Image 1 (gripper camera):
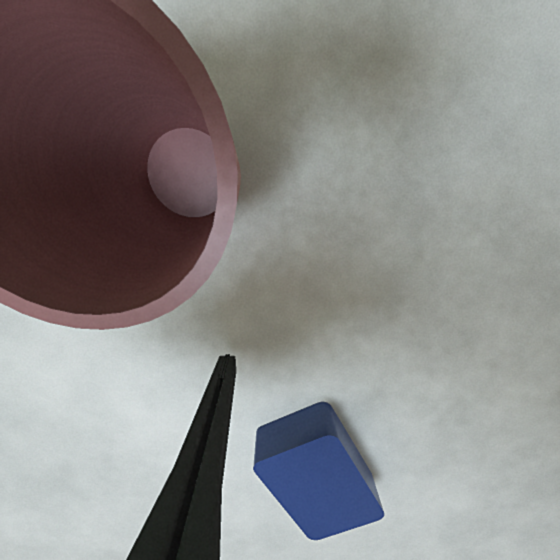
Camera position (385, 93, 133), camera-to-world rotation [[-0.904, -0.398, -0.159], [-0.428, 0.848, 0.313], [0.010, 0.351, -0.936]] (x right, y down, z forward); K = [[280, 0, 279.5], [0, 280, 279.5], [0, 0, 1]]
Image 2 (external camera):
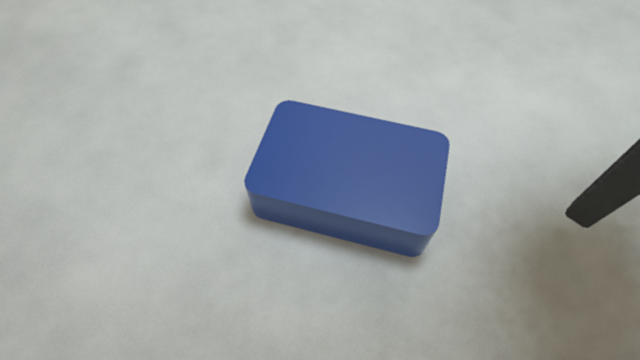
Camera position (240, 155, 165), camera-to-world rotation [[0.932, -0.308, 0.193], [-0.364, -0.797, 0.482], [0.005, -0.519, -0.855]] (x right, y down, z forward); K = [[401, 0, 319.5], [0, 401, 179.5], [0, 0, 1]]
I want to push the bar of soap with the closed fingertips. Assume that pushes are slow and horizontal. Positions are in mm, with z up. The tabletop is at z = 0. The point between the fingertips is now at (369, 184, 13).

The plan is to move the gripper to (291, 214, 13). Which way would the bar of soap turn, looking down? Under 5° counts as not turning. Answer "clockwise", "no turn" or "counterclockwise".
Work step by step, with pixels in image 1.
The push goes from (228, 362) to (334, 446).
In image 1, it goes mostly right.
The center of mass is at (319, 472).
The push's line passes above the center of mass.
Pushing right, above the center of mass, turns it clockwise.
Answer: clockwise

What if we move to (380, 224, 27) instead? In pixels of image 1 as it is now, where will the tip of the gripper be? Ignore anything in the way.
(175, 430)
